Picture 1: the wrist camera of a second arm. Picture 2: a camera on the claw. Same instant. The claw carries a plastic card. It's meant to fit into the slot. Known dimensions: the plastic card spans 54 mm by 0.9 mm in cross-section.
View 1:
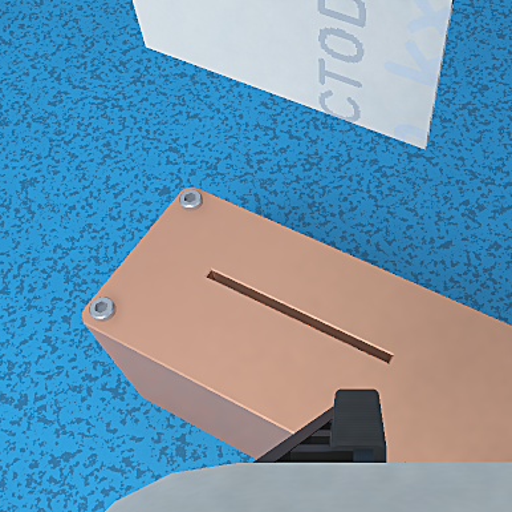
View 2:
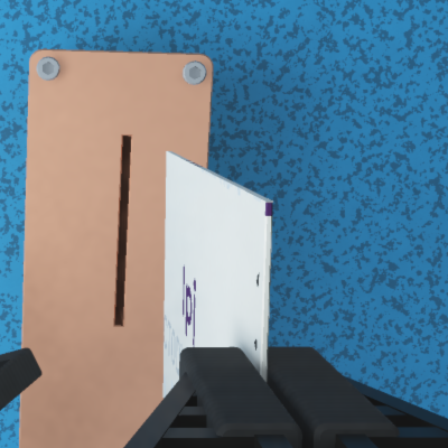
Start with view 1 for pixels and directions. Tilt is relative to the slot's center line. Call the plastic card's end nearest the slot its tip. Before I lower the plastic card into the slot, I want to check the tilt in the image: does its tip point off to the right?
No
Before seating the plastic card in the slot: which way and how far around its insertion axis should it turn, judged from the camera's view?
clockwise 2°
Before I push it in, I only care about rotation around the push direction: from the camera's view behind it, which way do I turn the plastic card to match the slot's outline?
Clockwise
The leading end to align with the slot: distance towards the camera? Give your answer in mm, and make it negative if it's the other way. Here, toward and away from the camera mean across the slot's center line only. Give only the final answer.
3.8
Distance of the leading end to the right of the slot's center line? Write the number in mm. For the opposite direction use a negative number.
3.2
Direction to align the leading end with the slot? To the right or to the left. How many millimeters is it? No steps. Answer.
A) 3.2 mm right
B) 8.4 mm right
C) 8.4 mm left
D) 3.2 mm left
D
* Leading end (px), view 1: (279,94)
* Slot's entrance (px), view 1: (296,313)
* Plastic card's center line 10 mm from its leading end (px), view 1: (275,44)
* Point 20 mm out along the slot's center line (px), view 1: (289,272)
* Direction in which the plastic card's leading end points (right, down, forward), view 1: [-0.02, 0.49, 0.87]
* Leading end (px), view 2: (166,276)
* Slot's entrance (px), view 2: (123,232)
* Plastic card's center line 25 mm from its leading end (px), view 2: (184,303)
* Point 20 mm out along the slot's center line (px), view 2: (127,242)
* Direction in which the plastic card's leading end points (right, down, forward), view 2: [-0.01, -0.17, 0.99]
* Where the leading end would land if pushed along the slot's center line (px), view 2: (140,233)
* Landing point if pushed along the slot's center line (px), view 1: (306,299)
